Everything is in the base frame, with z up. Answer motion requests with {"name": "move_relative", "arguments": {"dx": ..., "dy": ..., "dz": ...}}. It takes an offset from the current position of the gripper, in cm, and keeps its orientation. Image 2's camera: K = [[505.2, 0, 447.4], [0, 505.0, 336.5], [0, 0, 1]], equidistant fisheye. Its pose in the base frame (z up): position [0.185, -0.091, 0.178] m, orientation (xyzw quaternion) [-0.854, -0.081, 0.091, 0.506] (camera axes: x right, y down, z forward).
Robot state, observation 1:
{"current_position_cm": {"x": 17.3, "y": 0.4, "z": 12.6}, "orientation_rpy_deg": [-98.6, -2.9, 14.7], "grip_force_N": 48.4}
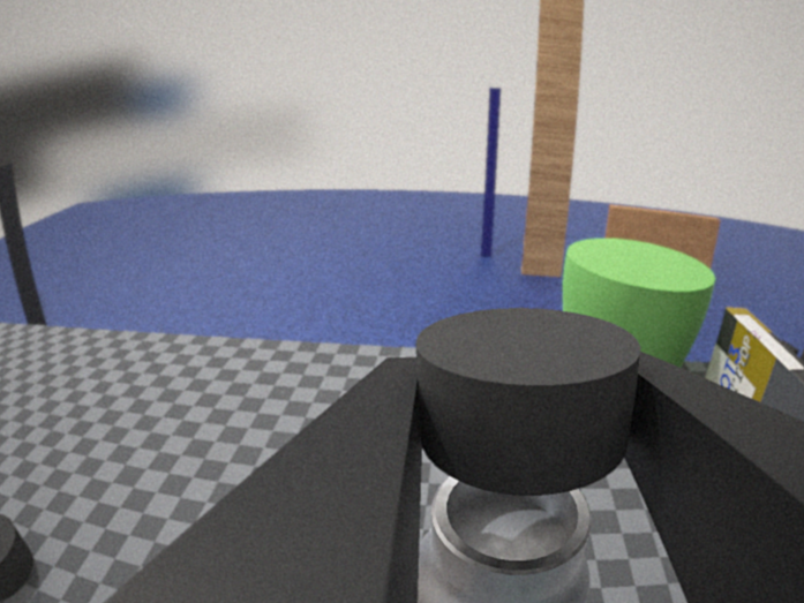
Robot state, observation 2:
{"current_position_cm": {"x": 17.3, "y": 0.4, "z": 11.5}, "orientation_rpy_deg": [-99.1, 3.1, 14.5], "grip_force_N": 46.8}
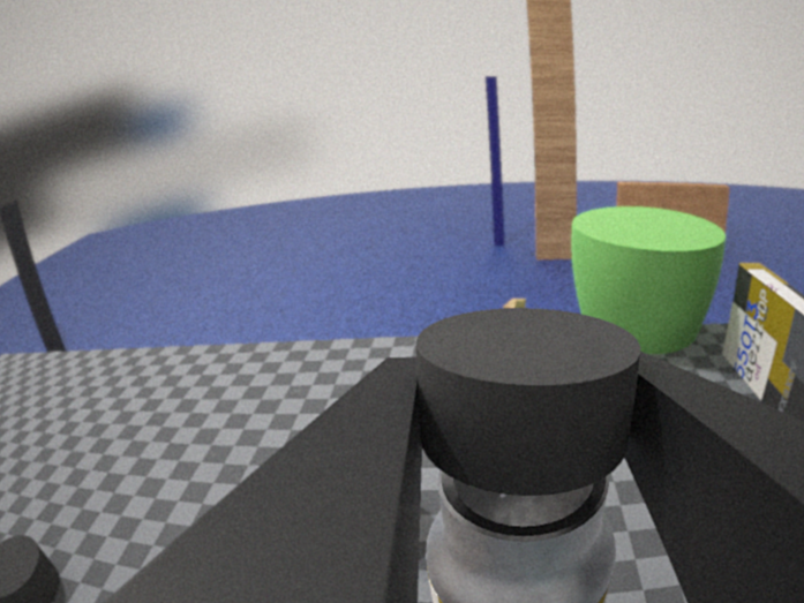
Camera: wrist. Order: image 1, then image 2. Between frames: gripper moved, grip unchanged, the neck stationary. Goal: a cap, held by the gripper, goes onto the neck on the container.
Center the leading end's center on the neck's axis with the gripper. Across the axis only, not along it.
{"name": "move_relative", "arguments": {"dx": 0.0, "dy": 0.0, "dz": 0.0}}
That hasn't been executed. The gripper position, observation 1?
{"x": 17.3, "y": 0.4, "z": 12.6}
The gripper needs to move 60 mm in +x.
{"name": "move_relative", "arguments": {"dx": 6.0, "dy": 0.0, "dz": 0.0}}
